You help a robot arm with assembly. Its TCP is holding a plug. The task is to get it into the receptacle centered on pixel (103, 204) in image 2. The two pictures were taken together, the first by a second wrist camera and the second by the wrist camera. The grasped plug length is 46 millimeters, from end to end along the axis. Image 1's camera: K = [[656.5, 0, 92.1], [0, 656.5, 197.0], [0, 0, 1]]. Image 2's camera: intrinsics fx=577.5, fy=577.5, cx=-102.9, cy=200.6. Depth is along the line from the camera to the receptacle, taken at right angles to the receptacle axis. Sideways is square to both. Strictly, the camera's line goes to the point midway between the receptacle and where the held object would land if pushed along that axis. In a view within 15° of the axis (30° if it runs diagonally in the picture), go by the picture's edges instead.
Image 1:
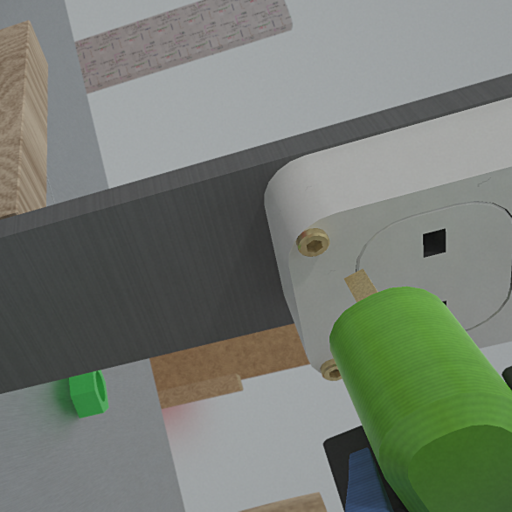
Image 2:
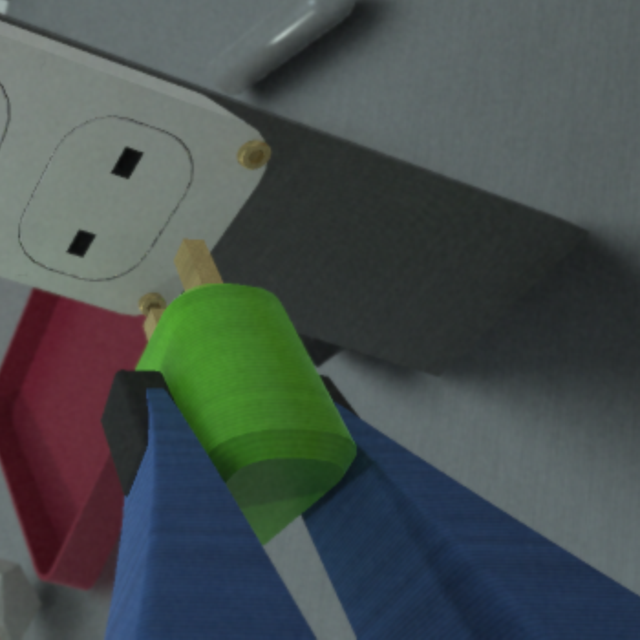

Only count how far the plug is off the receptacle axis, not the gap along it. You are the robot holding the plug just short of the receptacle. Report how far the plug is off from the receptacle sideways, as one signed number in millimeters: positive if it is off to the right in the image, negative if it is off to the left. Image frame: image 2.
+2.8 mm
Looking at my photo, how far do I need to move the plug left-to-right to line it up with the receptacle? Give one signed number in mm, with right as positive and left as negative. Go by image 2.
-2.8 mm
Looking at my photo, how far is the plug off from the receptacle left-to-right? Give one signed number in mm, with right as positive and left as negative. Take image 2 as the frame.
+2.8 mm
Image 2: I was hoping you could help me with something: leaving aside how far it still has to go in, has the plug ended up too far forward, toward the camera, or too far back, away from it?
back
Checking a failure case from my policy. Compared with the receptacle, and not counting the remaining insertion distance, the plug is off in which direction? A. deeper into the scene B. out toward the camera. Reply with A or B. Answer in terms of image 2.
A
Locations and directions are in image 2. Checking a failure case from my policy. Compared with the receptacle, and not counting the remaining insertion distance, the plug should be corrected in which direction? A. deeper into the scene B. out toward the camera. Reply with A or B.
B
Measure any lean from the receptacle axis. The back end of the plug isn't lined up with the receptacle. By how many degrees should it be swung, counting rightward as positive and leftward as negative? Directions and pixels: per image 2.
+10.9°
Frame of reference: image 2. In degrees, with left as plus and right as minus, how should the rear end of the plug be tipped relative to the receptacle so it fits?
-10.9°
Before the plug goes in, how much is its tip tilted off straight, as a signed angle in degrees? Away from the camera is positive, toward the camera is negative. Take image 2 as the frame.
-9.6°
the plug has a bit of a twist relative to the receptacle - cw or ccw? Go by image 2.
ccw
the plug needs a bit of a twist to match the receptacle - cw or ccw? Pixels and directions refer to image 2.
cw
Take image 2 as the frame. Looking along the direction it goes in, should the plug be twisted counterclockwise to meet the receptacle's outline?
No.
